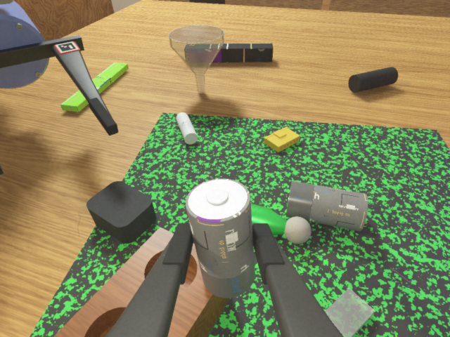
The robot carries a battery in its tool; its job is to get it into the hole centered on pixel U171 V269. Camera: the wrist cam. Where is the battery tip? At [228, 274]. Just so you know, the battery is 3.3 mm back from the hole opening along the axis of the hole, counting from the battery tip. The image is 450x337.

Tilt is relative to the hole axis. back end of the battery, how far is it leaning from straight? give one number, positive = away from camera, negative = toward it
+3°
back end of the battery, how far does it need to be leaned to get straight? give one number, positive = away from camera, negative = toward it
-3°
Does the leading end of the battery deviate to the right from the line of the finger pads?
Yes
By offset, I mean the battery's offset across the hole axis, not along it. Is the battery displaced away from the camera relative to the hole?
No
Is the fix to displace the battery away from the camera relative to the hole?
Yes
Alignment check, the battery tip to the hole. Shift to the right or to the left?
Left
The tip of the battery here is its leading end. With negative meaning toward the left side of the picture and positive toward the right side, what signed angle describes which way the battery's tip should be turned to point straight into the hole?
-6°
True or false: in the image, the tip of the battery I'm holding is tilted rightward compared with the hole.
True
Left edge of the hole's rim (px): [144, 272]
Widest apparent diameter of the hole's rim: 54 px
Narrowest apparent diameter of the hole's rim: 44 px
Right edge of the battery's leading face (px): [254, 269]
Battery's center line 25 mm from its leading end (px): [223, 240]
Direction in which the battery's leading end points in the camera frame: [0.10, 0.81, 0.58]
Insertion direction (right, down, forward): [-0.01, 0.79, 0.61]
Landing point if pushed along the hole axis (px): [228, 277]
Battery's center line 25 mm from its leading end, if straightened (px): [229, 241]
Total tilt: 6 deg
